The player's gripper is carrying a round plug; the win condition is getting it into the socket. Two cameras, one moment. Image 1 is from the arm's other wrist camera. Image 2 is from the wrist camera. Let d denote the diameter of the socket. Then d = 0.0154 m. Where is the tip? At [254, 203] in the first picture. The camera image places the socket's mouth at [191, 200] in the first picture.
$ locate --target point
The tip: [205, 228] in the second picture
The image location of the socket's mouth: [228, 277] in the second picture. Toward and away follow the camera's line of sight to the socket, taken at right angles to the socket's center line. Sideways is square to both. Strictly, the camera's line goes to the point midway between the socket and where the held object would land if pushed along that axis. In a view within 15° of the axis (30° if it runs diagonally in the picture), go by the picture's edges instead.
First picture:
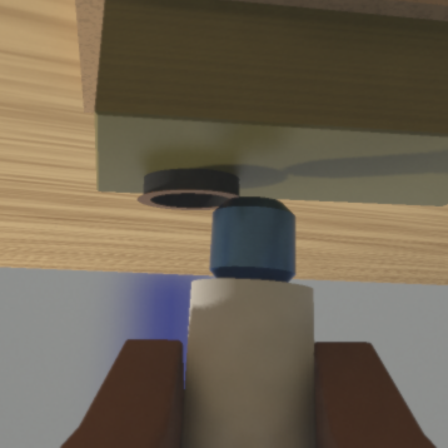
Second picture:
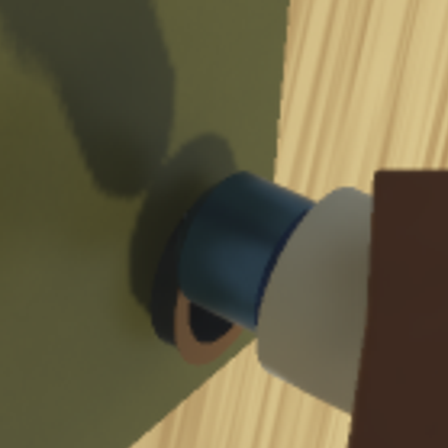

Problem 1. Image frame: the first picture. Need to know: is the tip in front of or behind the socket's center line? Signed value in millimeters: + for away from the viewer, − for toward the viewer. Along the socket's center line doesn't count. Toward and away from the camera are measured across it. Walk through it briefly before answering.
The first picture: tip at [254, 203], socket at [191, 200]
The second picture: tip at [205, 228], socket at [228, 277]
Let g be the gap along the axis, d the offset away from the first picture's camera, and s the offset to the right in the first picture
s ≈ 11.6 mm
In the first picture it looks 0.3 mm out along the axis: 0.98 g + 0.18 d - 0.01 s = 0.3
In the second picture it looks -3.9 mm across the axis (down is positive): -0.74 d - 0.68 s = -3.9
Solving: g = 1.4 mm, d = -5.4 mm
Final answer: -5.4
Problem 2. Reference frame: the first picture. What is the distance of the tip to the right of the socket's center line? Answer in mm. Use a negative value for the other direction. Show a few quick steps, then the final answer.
Tip at [254, 203], socket at [191, 200]
Gap along the axis ≈ 1.4 mm
Pushed straight in, it lands at [254, 195]
Its miss has a component of 62.8 px to the right
Scale that way ≈ 5.42 px/mm
Offset = 62.8 / 5.42 = 11.6 mm
Final answer: 11.6
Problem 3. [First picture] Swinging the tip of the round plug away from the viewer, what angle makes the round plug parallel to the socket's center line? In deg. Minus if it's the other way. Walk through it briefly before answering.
If it were straight, the round plug would be seen about 80° from end-on
It's seen about 77° from end-on
Its back end leans 80 - 77 = 3° toward the viewer, so its tip points away from the viewer
Final answer: -3
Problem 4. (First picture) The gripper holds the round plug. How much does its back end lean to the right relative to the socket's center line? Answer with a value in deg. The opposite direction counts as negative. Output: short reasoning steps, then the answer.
Tip at [254, 203]
30 mm back along its center line: [249, 394]
If it were straight, that would be at [258, 394]
The difference has a component of 9.5 px to the left
At about 6.35 px/mm, that's 9.5 / 6.35 = 1.5 mm
Its back end leans asin(1.5 / 30) = 3° that way, so its tip points to the right
Final answer: -3
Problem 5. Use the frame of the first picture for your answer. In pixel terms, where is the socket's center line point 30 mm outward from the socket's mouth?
[187, 379]
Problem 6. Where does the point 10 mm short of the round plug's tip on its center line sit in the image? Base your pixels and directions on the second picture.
[282, 264]
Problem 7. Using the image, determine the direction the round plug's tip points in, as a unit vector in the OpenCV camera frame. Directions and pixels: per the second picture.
[-0.86, -0.29, 0.42]
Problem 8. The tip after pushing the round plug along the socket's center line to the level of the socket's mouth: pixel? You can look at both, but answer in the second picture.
[194, 224]
